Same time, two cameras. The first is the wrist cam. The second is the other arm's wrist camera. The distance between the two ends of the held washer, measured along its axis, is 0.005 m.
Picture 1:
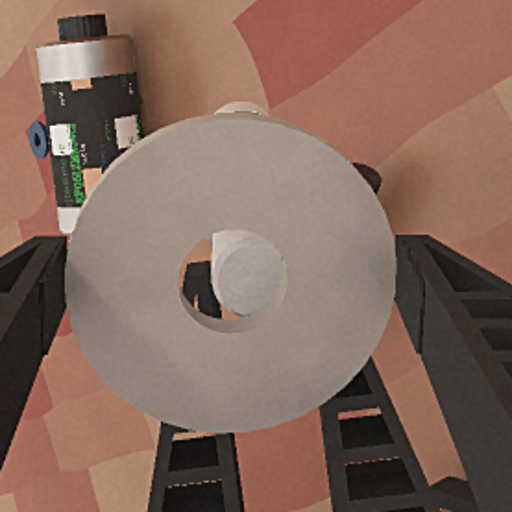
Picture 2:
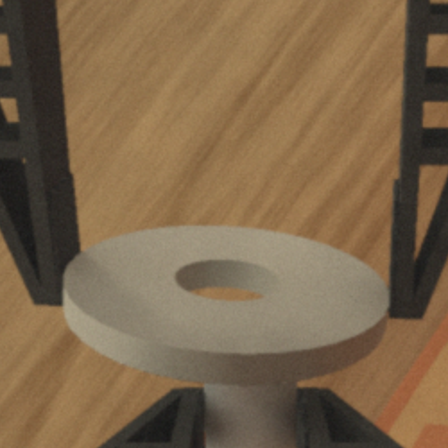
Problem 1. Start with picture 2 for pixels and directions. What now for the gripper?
Swing the held washer's rear end 4° to the left, pivoting on its leading end. Move the held washer 3.8 mm to the right and 4.6 mm nearer to the camera. Then slide it straight on.
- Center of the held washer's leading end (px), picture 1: x=230, y=270
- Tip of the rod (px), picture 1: x=257, y=280
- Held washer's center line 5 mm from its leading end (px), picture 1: x=233, y=282
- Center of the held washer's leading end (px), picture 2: x=226, y=308
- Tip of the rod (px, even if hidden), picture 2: x=250, y=348
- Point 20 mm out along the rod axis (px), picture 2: x=250, y=228
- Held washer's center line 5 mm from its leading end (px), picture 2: x=227, y=279
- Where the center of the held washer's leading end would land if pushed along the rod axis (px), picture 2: x=226, y=336
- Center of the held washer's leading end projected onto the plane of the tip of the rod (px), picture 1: x=229, y=258
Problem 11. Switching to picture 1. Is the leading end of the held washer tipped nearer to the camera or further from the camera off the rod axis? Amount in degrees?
0°
